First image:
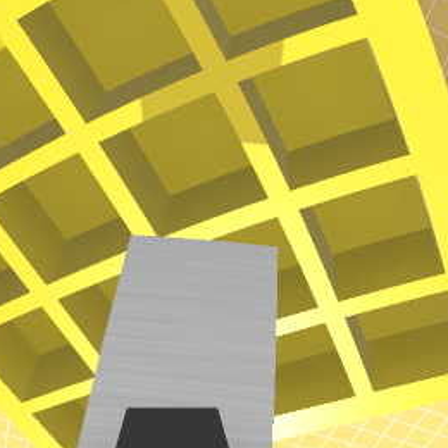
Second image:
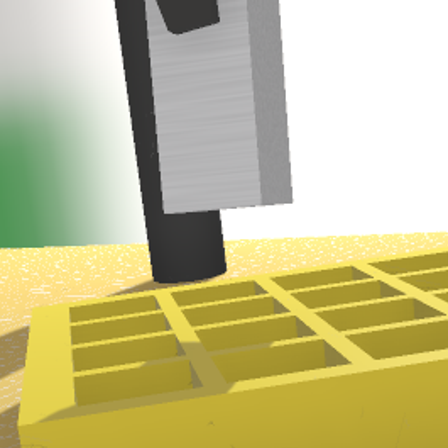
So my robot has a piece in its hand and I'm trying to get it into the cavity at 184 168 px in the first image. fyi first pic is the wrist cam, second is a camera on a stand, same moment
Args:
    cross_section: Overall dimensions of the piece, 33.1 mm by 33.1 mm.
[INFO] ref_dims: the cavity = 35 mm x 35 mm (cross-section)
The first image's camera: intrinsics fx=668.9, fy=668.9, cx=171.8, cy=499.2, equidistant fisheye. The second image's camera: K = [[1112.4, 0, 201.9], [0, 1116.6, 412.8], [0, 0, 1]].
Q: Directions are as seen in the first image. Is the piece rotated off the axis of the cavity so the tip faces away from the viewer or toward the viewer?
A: Toward

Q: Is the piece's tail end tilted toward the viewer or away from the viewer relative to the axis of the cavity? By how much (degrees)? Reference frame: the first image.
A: Away, 6 deg

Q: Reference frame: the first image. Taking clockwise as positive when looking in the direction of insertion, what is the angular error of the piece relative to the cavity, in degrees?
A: 28°

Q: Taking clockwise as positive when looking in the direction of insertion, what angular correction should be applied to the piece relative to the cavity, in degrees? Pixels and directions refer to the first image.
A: -28°

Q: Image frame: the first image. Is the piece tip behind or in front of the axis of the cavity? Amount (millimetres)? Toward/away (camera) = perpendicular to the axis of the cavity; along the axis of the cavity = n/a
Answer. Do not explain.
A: Behind, 13.6 mm

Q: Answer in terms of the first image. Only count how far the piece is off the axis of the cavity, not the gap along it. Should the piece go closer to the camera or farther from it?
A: Closer
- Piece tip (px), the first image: (201, 292)
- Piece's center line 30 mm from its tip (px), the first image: (189, 386)
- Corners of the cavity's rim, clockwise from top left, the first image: (98, 142), (214, 91), (268, 198), (158, 238)
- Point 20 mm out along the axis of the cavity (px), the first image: (176, 201)
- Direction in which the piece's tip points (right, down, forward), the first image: [0.12, -0.86, 0.50]
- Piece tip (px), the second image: (230, 208)
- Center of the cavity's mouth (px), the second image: (253, 332)
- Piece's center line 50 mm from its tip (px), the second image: (217, 49)
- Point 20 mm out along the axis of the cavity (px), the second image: (246, 271)
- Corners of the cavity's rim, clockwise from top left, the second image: (193, 330), (295, 315), (318, 334), (207, 351)
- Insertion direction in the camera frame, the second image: [0.13, 0.95, 0.27]
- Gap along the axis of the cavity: 38.4 mm
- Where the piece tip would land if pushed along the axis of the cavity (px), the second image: (243, 323)
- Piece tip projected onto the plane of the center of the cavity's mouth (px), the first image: (212, 216)

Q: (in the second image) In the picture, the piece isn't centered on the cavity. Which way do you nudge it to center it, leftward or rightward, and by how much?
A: Rightward, 2.8 mm

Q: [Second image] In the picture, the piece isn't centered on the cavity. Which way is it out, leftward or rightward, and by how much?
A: Leftward, 2.8 mm

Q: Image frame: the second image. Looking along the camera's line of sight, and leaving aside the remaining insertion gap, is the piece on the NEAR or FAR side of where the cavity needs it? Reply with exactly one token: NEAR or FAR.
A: FAR
